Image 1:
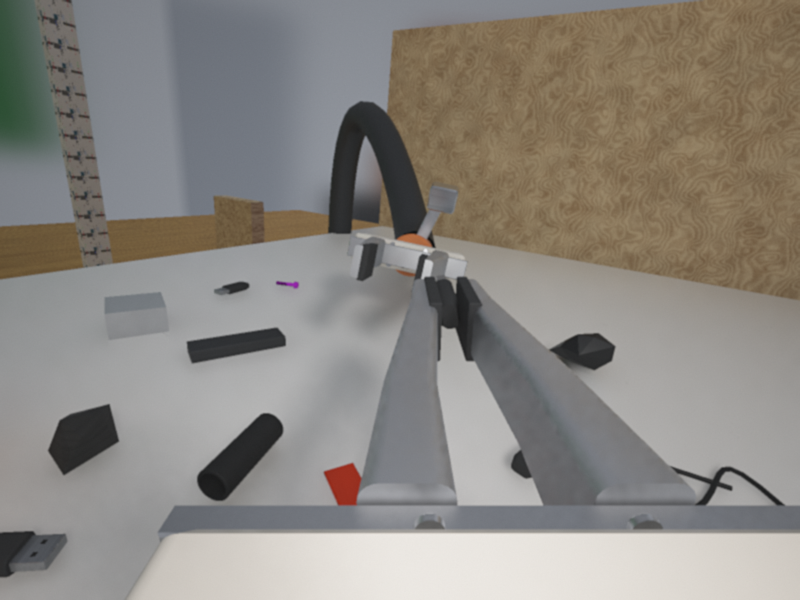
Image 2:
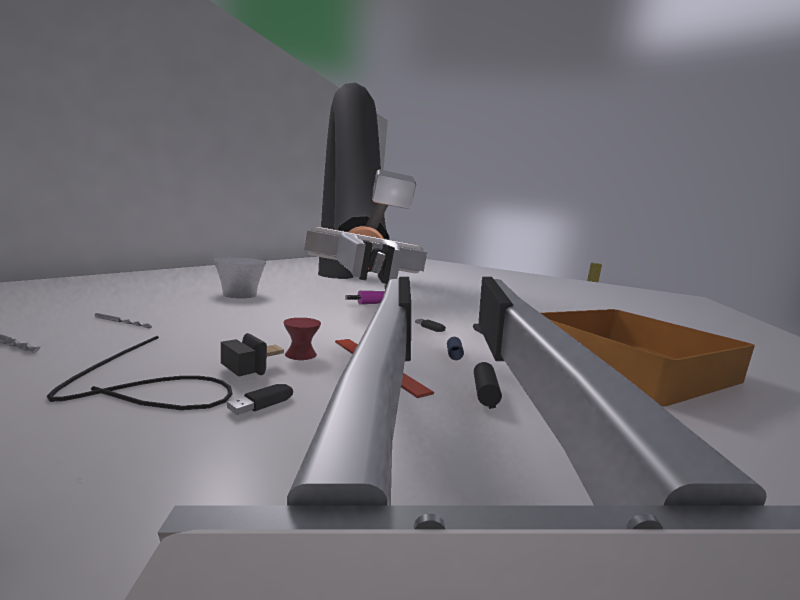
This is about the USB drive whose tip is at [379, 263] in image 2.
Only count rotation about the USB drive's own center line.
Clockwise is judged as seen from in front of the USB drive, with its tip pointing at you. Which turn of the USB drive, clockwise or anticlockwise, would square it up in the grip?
anticlockwise
